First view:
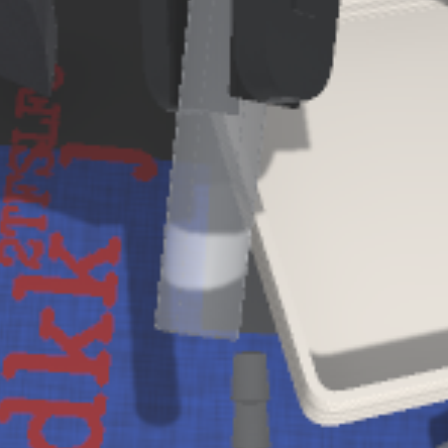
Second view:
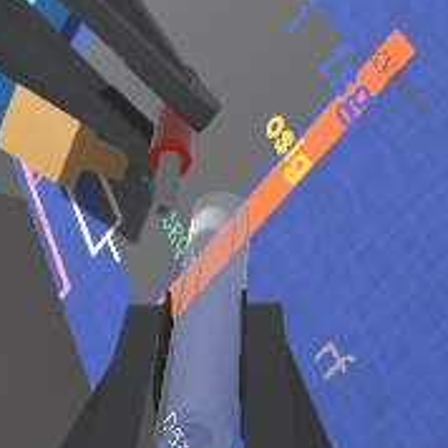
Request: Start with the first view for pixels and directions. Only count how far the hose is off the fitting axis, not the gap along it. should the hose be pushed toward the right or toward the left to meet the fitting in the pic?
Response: toward the right
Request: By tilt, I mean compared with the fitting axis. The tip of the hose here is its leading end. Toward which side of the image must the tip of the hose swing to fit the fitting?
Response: Right
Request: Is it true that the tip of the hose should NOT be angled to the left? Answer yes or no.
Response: yes
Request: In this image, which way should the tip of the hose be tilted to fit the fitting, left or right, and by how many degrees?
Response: Right, 8 degrees
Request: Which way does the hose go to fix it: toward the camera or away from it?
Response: Toward the camera, 7.8 mm.
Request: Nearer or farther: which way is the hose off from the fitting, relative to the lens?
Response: Farther
